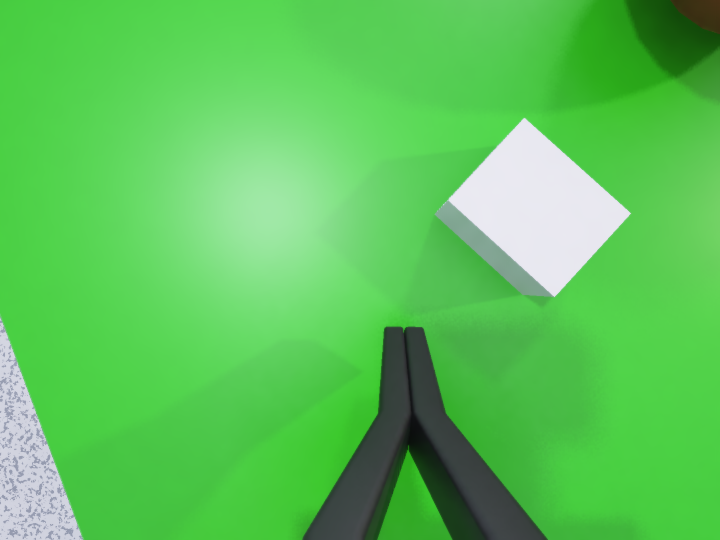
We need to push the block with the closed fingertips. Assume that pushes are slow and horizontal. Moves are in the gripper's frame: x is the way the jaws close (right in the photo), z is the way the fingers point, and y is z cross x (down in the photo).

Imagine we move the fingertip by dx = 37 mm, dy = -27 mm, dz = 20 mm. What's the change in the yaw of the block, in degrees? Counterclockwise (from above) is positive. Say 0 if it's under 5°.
35

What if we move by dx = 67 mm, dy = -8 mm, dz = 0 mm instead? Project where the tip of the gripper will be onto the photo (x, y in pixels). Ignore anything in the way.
[674, 329]

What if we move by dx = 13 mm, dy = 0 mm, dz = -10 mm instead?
[459, 378]
